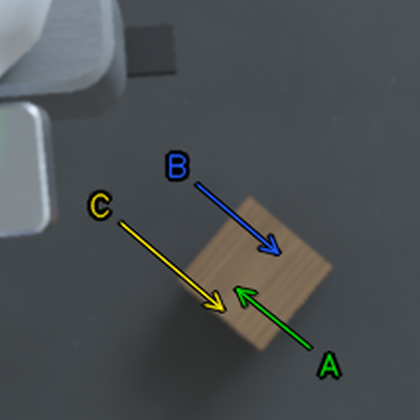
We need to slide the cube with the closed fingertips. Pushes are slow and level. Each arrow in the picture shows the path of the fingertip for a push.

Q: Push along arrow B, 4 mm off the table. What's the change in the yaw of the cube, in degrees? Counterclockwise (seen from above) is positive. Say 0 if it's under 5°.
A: -46
